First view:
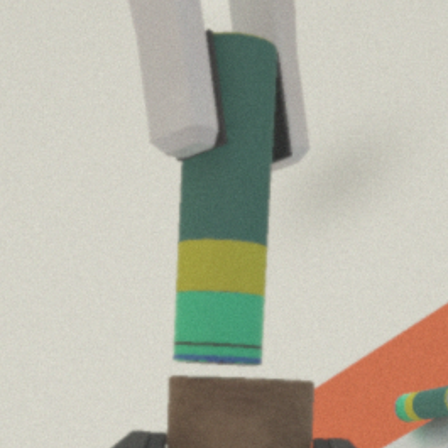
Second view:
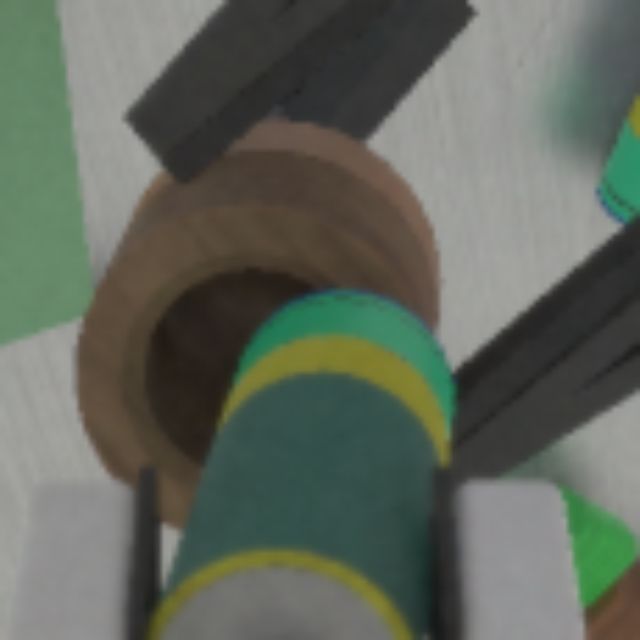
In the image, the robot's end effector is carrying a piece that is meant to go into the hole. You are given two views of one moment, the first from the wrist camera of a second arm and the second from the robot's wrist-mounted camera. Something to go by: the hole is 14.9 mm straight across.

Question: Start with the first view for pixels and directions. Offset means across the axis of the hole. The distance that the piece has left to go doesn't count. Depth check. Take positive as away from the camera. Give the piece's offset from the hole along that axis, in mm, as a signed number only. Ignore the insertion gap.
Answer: -5
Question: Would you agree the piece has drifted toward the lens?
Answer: Yes
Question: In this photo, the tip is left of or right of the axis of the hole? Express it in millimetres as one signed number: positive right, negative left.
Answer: -4
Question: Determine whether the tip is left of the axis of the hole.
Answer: Yes
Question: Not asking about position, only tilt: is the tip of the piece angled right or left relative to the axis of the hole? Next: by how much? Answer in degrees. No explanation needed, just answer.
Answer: 1 degree left
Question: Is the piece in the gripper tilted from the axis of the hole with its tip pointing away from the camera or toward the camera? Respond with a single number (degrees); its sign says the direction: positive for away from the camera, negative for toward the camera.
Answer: -1
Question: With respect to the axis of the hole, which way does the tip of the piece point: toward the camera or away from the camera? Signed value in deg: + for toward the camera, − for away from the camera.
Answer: 1
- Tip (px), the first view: [217, 364]
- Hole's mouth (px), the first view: [241, 378]
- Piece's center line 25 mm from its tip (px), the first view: [224, 206]
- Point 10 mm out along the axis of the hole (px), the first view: [243, 317]
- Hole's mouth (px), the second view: [252, 382]
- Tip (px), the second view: [345, 392]
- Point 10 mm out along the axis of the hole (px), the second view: [240, 427]
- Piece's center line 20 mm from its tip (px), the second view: [323, 492]
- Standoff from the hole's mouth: 2 mm
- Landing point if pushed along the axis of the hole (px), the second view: [347, 383]
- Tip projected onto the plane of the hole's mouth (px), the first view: [216, 377]
